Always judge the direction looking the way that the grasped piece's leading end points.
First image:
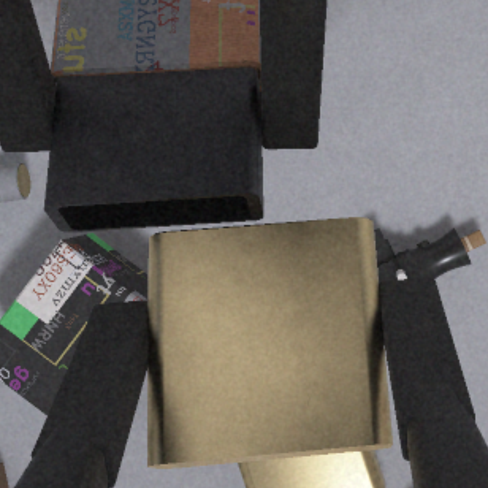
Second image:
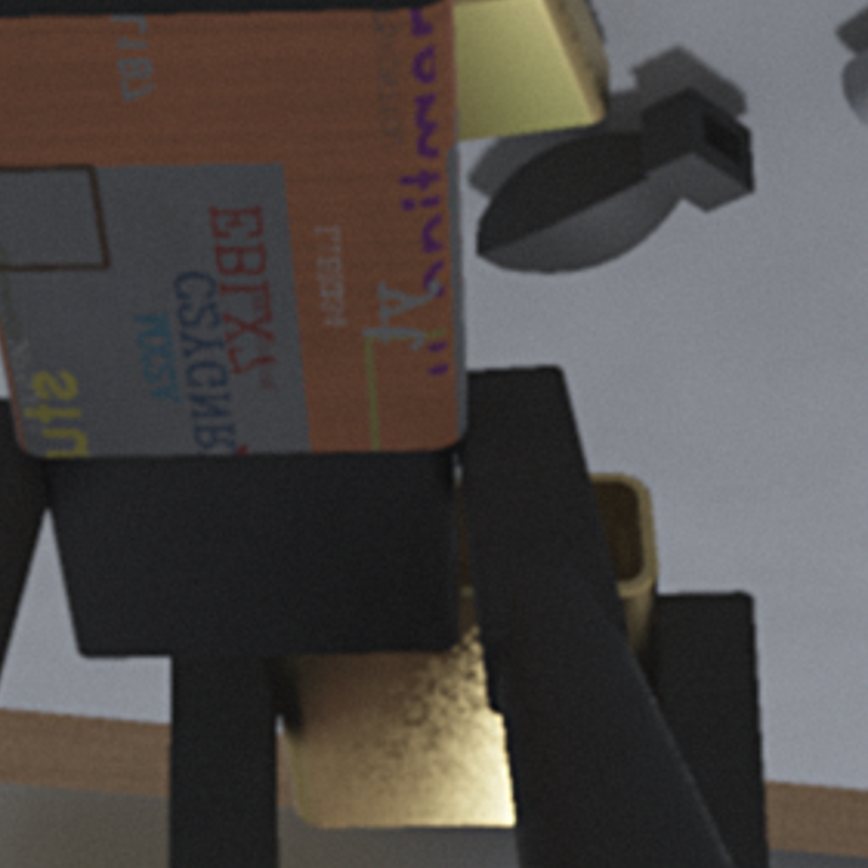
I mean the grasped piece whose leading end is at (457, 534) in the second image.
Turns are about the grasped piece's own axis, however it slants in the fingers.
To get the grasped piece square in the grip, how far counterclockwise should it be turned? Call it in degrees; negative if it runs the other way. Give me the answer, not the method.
0
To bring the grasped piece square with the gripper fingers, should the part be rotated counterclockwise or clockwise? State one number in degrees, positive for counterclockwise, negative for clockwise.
0
